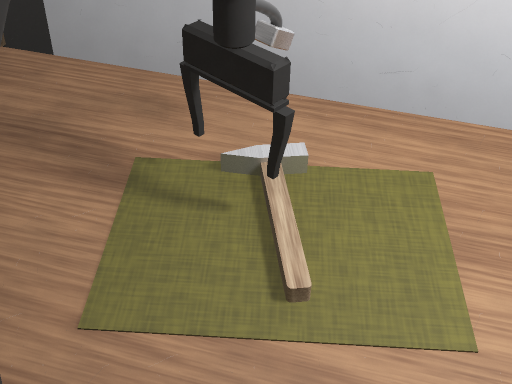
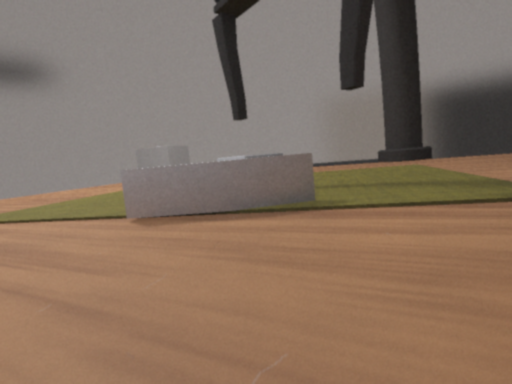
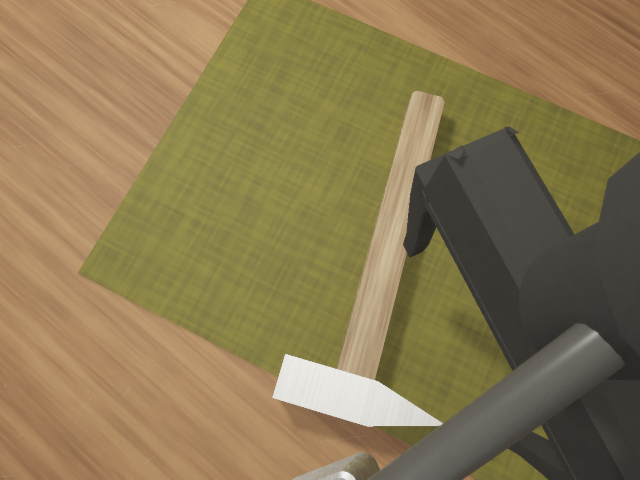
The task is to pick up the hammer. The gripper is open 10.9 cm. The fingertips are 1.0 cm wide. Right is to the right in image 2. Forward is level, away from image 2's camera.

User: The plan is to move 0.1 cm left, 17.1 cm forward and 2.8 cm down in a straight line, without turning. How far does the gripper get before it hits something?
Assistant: All the way
